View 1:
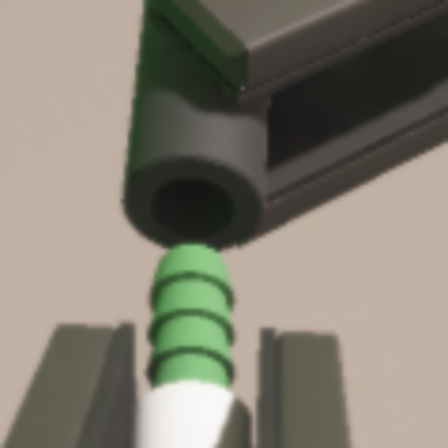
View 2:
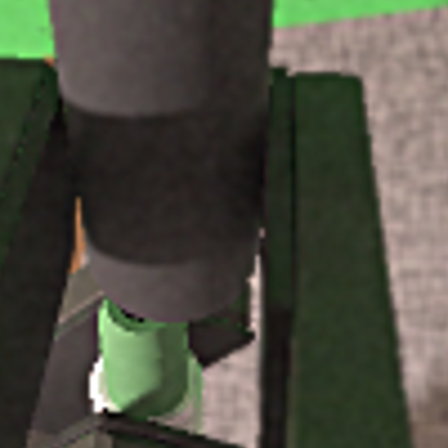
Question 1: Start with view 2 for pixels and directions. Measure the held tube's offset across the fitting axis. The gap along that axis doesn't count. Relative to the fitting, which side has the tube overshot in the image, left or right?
Right
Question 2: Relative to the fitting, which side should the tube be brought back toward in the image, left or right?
Left
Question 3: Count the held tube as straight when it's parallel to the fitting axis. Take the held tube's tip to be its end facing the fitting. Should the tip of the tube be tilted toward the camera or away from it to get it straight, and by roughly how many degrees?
Toward the camera, 2.6°
